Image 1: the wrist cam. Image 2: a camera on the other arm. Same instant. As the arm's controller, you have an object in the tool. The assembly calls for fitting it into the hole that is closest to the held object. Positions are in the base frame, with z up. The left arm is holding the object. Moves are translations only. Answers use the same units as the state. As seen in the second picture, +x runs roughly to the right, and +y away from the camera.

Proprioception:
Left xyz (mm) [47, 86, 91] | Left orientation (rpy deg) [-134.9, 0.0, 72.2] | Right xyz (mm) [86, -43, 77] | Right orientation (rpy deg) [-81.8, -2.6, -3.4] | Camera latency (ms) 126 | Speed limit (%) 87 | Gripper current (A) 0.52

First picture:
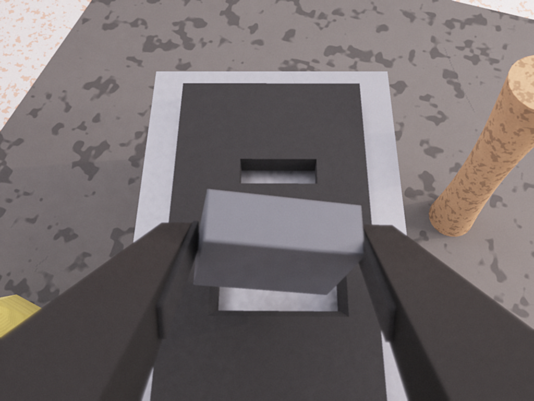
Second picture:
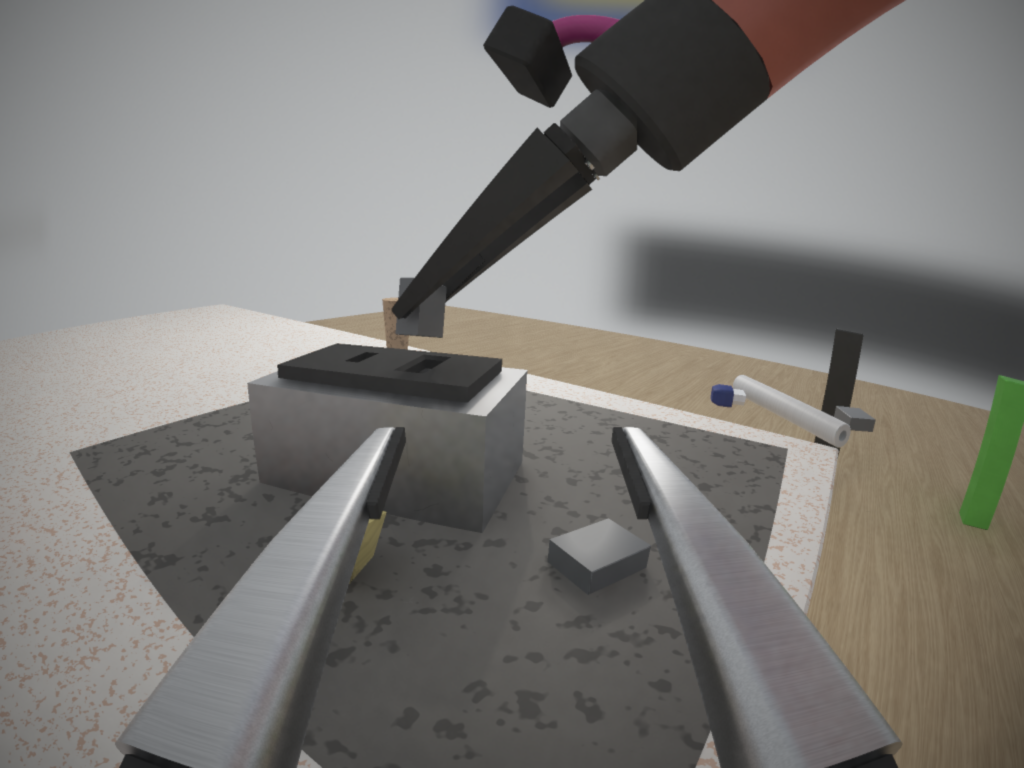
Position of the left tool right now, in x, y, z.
[47, 86, 91]
